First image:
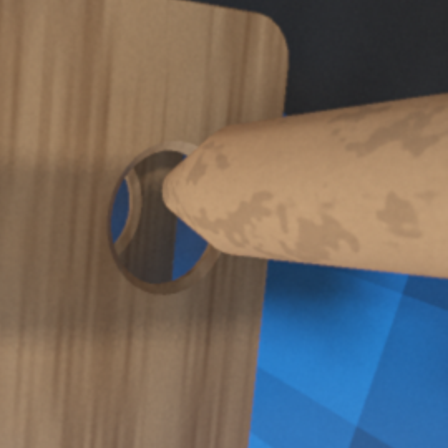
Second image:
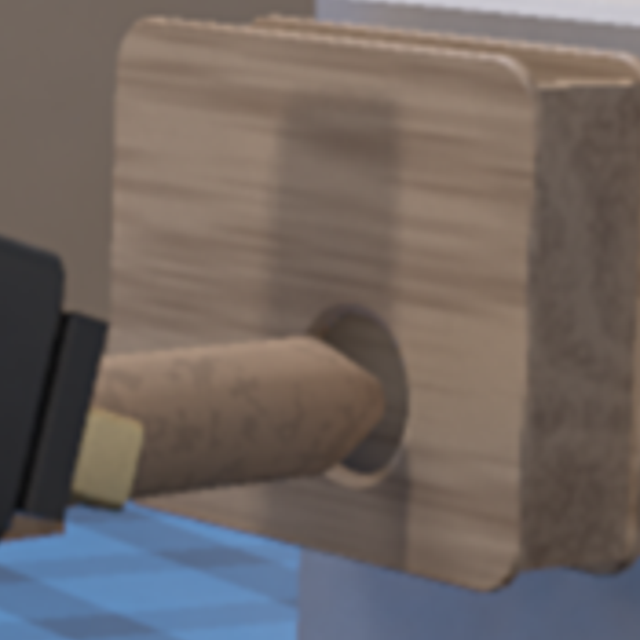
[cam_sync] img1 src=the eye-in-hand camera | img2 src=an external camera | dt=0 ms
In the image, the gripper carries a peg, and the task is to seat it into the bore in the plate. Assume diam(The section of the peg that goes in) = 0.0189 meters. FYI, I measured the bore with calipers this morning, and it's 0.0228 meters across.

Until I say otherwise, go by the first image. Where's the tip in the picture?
[180, 190]

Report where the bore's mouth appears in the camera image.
[171, 218]

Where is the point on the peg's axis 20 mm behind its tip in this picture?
[298, 188]

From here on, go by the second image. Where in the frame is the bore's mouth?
[351, 395]

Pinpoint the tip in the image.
[366, 400]

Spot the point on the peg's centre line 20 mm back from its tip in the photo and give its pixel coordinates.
[260, 412]

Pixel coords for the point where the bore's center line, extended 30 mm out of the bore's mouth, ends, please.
[179, 411]

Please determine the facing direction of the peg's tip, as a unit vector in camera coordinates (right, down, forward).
[0.69, -0.07, 0.72]

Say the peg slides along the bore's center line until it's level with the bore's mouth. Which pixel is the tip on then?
[373, 399]

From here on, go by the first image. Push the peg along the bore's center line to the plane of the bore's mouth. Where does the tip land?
[173, 190]

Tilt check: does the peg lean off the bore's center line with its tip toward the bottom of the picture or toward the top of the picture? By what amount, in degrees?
down, 5 deg

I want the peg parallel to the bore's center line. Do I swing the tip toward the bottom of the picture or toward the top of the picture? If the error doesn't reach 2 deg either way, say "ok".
up

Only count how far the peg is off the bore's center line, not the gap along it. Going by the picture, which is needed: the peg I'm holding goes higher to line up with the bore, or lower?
lower

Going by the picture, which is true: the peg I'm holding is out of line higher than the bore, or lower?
higher
